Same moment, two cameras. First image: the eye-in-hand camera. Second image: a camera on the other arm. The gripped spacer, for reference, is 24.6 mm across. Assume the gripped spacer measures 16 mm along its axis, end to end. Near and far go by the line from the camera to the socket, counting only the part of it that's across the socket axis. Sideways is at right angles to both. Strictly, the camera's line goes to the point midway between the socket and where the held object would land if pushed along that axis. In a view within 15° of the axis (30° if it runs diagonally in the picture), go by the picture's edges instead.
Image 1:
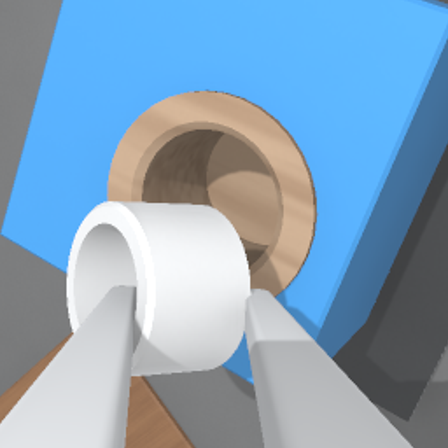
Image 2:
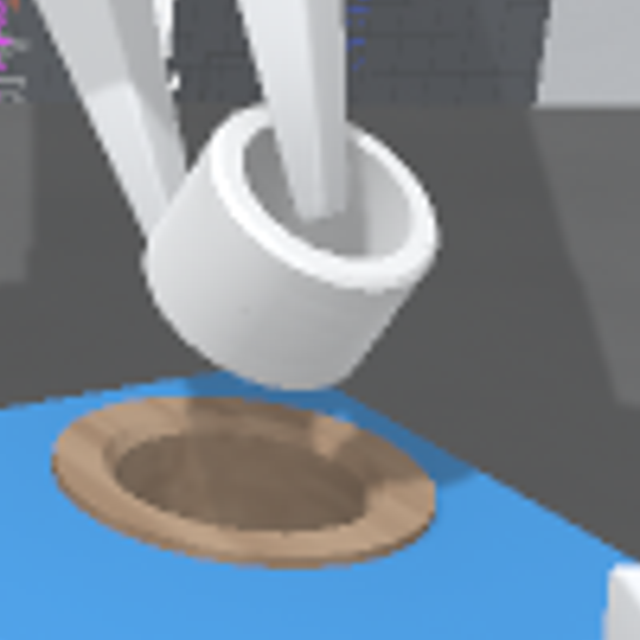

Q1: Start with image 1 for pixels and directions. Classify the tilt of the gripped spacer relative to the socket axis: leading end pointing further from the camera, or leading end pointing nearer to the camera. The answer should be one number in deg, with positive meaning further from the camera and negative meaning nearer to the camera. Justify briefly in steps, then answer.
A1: Leading end at [198, 286]
10 mm back along its center line: [141, 287]
If it were straight, that would be at [166, 304]
The difference has a component of 21.0 px further from the camera
At about 5.87 px/mm, that's 21.0 / 5.87 = 3.6 mm
Its back end leans asin(3.6 / 10) = 21° that way, so its leading end points nearer to the camera
=> -21

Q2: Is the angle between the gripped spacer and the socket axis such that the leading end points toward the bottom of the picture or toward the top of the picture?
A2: down

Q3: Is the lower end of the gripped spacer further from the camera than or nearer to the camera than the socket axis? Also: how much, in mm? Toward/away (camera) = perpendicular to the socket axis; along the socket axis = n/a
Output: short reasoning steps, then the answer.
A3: Image 1: leading end at [198, 286], socket at [203, 205]
Image 2: leading end at [255, 295], socket at [242, 470]
Let g be the gap along the axis, d the offset away from image 1's camera, and s the offset downward in image 1
s ≈ 11.3 mm
In image 1 it looks 5.0 mm out along the axis: 0.46 g + 0.88 d - 0.08 s = 5.0
In image 2 it looks 17.9 mm out along the axis: 0.91 g - 0.01 d + 0.4 s = 17.9
Solving: g = 14.7 mm, d = -1.0 mm
=> 1.0 mm nearer

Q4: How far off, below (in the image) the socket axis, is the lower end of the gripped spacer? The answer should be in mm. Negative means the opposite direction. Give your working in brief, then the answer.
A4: Leading end at [198, 286], socket at [203, 205]
Gap along the axis ≈ 14.6 mm
Pushed straight in, it lands at [237, 264]
Its miss has a component of 68.0 px toward the bottom of the picture
Scale that way ≈ 6.04 px/mm
Offset = 68.0 / 6.04 = 11.3 mm
=> 11.3
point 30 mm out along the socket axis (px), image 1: [107, 241]
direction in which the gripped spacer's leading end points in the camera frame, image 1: [0.87, 0.04, 0.49]
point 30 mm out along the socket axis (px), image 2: [276, 189]
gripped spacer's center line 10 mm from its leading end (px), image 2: [299, 231]
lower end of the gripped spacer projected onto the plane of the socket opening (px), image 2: [240, 426]

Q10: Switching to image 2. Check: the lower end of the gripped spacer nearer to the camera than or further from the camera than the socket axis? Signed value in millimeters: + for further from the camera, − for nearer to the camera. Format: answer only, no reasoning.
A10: 11.3

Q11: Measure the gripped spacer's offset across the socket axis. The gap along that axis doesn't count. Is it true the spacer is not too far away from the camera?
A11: No
